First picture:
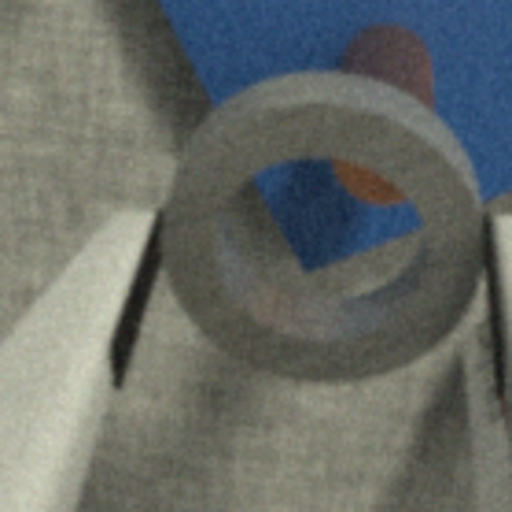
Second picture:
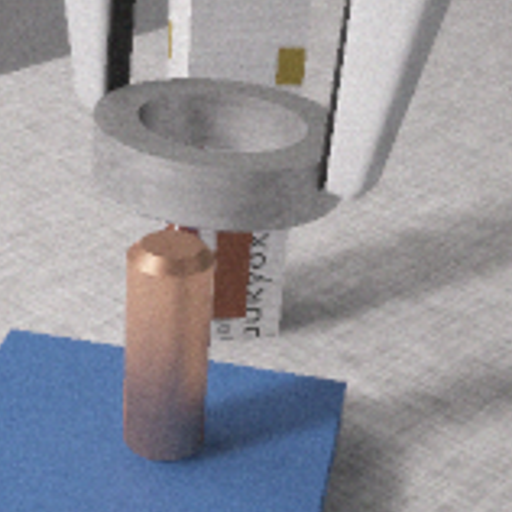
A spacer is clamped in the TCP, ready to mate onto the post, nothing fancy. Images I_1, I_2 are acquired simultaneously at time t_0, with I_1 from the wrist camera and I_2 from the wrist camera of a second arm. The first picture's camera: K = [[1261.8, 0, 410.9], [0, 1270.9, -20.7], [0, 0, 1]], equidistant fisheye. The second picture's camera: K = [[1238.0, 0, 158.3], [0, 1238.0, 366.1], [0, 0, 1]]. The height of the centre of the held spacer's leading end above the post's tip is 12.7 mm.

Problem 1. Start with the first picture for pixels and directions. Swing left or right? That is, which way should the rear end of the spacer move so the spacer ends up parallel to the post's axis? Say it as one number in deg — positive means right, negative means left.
0.7

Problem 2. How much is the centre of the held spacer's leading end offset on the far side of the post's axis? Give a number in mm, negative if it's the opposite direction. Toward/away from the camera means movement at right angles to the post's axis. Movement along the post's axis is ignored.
1.2

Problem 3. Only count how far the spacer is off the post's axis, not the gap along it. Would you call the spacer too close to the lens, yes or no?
No

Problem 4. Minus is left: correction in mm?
6.9 mm

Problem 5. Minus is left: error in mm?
-6.9 mm

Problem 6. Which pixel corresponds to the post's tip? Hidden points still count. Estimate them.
[385, 163]

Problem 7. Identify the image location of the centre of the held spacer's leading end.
[325, 213]

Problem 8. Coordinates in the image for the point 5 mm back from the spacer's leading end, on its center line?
[323, 235]

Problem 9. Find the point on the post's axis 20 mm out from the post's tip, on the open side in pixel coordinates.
[384, 236]

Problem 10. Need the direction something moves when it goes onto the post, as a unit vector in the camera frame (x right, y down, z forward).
[-0.02, -0.28, 0.96]

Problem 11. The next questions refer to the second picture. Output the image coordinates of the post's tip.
[171, 243]

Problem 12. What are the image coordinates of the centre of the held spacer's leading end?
[216, 178]

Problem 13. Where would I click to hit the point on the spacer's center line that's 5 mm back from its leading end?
[219, 146]

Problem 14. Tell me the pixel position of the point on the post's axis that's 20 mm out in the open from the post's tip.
[176, 120]

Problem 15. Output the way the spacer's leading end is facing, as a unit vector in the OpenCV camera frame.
[-0.08, 0.85, 0.52]

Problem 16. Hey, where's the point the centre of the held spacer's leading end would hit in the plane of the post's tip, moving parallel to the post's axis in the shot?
[211, 256]

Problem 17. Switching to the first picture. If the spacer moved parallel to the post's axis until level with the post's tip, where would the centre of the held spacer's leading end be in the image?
[330, 168]

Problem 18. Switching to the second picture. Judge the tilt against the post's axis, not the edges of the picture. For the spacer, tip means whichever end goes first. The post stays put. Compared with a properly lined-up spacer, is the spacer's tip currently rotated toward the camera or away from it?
The tip is rotated 1.9° toward the camera.

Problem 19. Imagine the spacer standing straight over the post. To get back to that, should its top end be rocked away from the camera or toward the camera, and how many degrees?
Toward the camera, 1.9 degrees.
